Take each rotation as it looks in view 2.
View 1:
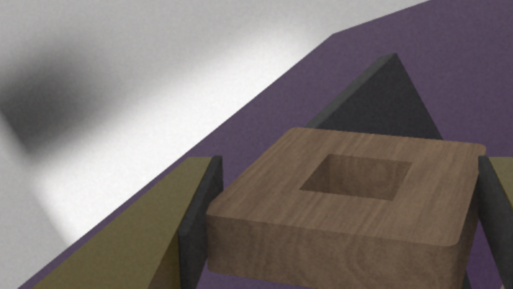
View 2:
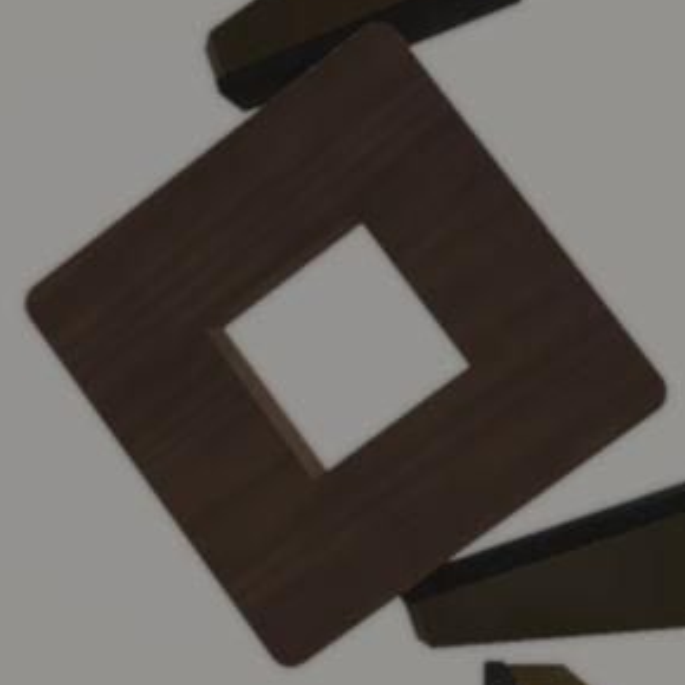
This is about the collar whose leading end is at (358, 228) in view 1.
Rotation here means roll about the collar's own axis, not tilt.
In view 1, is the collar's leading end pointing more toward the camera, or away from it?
Away

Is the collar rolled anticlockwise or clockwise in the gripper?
Anticlockwise

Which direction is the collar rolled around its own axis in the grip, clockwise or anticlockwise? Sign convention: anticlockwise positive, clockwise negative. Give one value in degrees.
17

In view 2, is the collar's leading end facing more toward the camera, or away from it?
Toward
